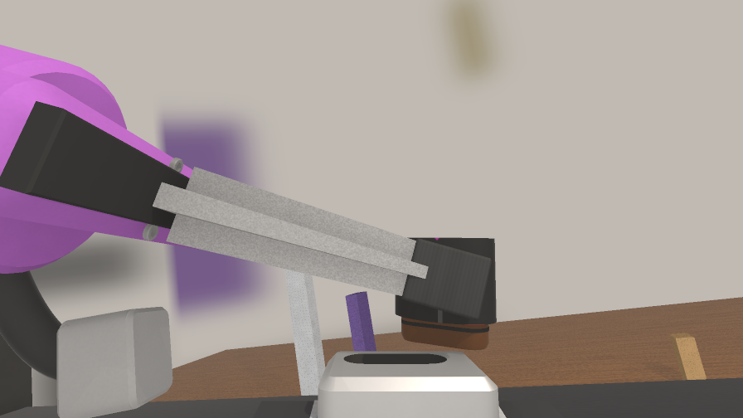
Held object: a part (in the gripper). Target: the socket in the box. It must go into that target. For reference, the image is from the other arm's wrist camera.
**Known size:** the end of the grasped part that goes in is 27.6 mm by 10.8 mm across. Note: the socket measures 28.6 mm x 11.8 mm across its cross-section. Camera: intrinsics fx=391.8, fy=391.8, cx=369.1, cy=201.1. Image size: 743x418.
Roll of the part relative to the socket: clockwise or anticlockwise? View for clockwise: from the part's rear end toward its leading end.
clockwise
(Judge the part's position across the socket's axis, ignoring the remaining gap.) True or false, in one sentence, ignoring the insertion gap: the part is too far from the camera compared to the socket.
True, it is too far from the camera.
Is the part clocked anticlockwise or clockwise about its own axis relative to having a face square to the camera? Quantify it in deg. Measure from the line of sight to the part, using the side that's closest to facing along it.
clockwise, 19.4°
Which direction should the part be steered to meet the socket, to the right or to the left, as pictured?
It should be steered to the left.
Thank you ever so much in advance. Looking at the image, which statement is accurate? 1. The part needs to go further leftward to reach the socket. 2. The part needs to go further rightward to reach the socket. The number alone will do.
1
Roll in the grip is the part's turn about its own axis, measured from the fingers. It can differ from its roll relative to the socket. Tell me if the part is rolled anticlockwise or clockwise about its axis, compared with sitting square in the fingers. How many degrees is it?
clockwise, 29.8°
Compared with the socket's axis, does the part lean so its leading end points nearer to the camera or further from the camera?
further
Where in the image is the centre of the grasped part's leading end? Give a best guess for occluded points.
[443, 342]
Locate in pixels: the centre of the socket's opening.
[395, 358]
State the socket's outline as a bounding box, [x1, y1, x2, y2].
[344, 353, 446, 363]
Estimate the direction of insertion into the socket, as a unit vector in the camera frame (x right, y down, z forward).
[0.00, 0.99, -0.15]
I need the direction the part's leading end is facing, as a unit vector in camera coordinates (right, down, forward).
[-0.01, 0.99, -0.11]
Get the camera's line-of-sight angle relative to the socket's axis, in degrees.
77.1°
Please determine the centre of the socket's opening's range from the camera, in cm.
11.8 cm
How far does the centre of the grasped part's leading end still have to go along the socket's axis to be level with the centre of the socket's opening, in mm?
2.0 mm
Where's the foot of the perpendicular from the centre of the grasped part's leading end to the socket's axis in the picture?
[395, 350]
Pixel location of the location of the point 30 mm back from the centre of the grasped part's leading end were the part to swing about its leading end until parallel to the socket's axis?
[440, 244]
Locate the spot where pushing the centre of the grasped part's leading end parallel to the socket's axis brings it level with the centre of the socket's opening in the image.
[443, 348]
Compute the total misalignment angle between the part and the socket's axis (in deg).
2.8°
